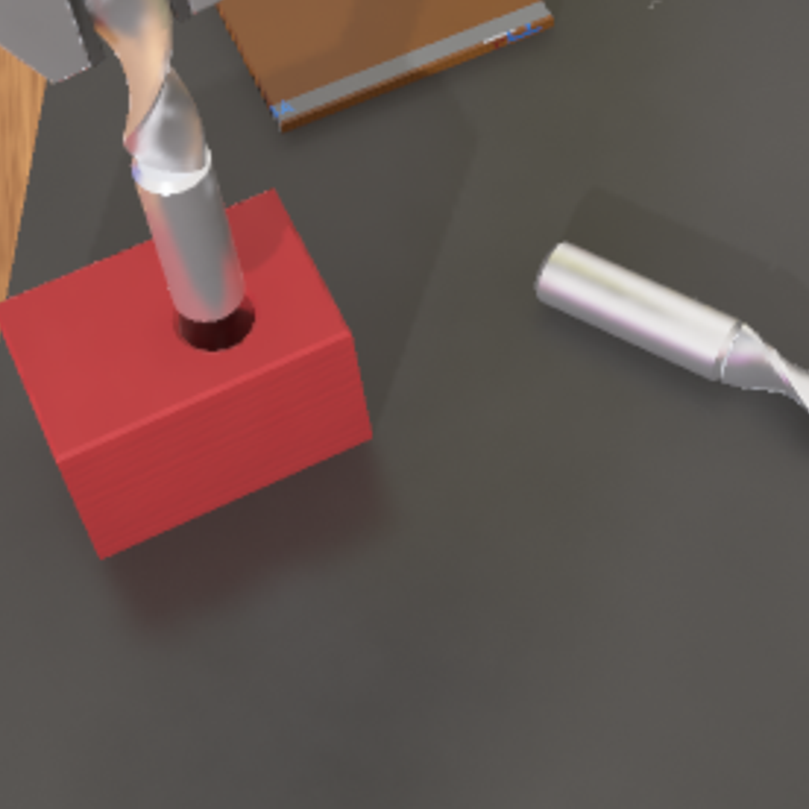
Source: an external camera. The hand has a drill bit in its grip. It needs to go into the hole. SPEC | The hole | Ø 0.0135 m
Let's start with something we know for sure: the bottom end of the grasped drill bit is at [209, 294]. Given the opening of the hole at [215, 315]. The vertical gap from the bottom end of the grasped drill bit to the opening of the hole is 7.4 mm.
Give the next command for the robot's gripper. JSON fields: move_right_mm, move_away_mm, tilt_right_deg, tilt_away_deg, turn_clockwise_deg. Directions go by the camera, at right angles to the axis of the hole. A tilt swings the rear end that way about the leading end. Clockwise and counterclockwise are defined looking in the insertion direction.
{"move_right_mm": 0.0, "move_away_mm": 0.5, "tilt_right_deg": 0, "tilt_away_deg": 0, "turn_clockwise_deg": 0}

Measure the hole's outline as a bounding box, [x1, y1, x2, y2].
[177, 283, 254, 348]

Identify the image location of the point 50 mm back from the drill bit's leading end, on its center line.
[158, 117]

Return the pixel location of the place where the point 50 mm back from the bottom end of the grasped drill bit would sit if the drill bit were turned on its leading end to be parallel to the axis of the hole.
[157, 117]

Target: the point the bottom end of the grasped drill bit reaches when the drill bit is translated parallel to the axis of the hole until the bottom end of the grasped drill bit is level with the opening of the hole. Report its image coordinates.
[216, 317]
